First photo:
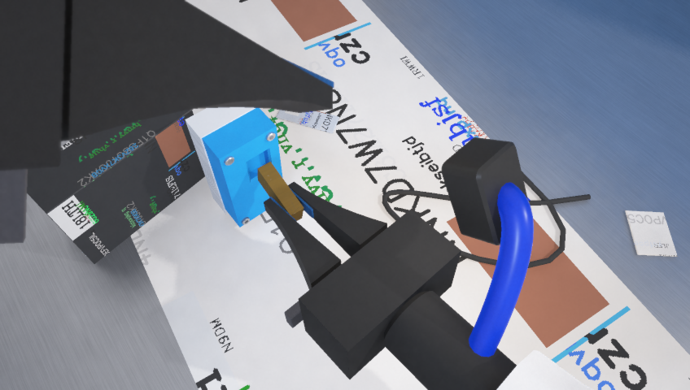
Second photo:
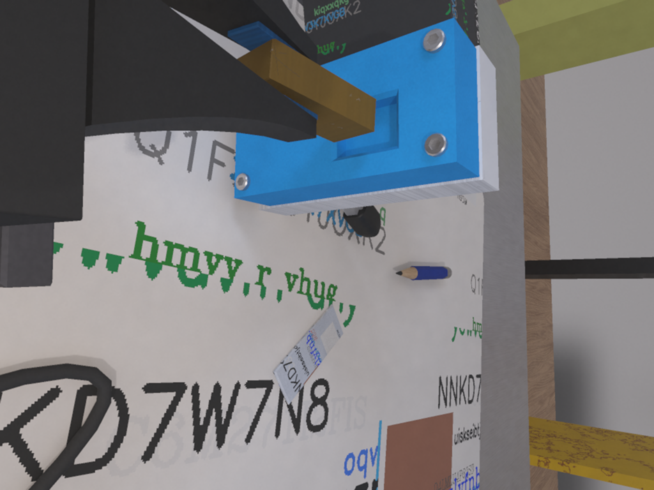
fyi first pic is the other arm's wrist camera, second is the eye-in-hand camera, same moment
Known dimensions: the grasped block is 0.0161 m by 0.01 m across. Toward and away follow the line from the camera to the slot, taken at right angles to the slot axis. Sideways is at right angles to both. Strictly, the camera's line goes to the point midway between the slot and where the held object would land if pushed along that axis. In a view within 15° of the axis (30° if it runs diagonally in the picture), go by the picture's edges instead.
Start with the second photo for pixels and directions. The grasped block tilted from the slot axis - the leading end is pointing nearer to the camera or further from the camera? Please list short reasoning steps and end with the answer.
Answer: If it were straight, the grasped block would be seen about 38° from end-on
It's seen about 46° from end-on
Its back end leans 46 - 38 = 8° further from the camera, so its leading end points nearer to the camera
Answer: nearer
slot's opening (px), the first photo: [259, 165]
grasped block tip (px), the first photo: [263, 170]
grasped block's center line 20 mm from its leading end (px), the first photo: [280, 193]
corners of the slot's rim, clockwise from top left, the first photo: [247, 162], [268, 150], [271, 169], [251, 181]
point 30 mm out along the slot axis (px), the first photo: [286, 196]
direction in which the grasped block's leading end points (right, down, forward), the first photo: [-0.58, -0.77, 0.29]
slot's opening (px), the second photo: [363, 126]
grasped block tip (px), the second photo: [354, 121]
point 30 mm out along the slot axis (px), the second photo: [303, 92]
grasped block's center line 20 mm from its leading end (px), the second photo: [308, 97]
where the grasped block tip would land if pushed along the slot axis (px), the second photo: [363, 126]
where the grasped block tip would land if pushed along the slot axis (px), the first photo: [259, 165]
